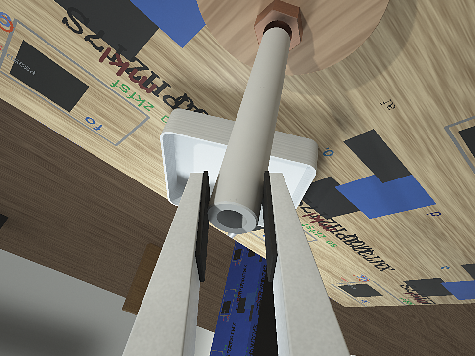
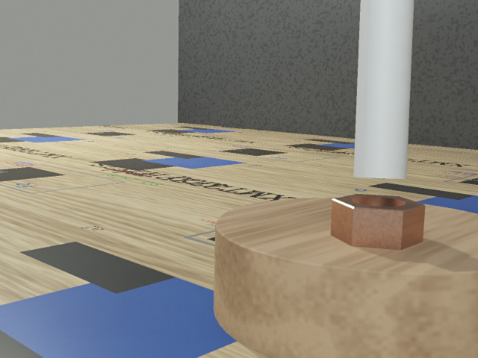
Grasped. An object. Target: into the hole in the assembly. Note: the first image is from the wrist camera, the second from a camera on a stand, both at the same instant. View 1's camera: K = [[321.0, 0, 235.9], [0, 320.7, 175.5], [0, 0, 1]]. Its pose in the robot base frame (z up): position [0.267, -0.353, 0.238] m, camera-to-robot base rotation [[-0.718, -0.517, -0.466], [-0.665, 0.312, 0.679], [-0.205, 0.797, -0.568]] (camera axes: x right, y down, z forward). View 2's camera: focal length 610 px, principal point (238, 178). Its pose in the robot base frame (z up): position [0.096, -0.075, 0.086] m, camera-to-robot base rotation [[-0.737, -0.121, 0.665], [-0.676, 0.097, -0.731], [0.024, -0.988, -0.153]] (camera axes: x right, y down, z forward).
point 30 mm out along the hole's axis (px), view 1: (270, 63)
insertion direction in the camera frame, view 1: [0.21, -0.80, 0.57]
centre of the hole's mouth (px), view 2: (378, 201)
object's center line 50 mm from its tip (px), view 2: (385, 32)
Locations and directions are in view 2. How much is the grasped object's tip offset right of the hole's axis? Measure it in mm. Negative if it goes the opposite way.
+0.1
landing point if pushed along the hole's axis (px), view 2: (378, 201)
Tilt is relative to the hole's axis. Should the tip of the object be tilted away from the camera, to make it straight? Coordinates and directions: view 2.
Yes
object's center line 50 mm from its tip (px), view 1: (265, 85)
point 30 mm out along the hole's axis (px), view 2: (383, 114)
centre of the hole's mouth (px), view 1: (277, 34)
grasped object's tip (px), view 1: (275, 42)
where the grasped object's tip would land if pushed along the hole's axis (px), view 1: (277, 34)
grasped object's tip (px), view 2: (379, 177)
